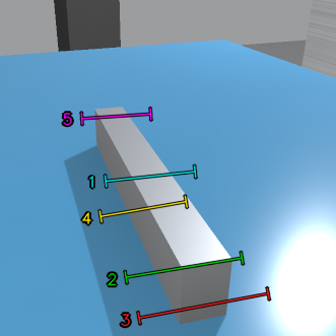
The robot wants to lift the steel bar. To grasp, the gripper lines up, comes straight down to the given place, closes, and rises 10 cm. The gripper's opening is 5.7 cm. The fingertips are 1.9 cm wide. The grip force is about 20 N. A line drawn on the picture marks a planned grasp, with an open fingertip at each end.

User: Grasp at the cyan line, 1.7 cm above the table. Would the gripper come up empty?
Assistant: No
